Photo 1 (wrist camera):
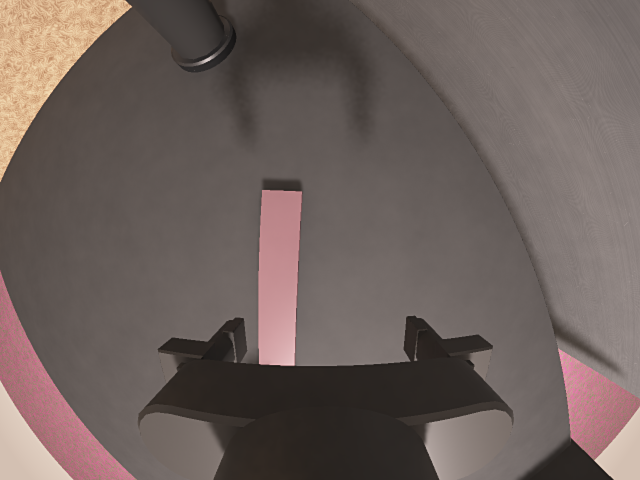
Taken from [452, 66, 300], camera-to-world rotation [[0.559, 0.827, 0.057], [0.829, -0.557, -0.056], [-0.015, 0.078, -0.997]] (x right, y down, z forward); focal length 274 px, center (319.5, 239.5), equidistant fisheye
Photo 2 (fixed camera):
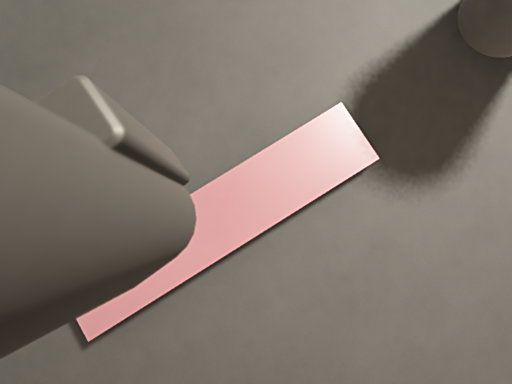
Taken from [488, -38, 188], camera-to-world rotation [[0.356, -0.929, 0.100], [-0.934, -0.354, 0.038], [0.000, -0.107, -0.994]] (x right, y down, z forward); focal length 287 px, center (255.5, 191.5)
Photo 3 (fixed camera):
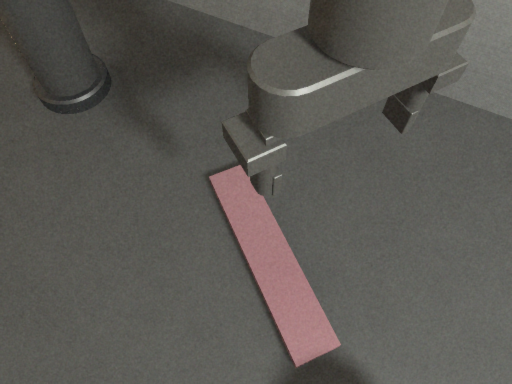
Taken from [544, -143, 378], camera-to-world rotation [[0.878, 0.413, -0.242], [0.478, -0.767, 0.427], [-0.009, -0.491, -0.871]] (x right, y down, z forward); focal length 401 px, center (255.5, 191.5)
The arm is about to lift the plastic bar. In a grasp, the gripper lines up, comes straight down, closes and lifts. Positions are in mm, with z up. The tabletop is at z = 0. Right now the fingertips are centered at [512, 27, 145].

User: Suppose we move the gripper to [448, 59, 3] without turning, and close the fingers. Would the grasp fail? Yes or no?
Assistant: Yes

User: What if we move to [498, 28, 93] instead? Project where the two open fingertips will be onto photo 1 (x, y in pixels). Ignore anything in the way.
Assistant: [254, 295] and [380, 294]

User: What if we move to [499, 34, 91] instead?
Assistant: [261, 291] and [385, 289]

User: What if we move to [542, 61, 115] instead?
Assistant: [318, 328] and [447, 321]

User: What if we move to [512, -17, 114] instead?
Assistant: [214, 344] and [343, 348]
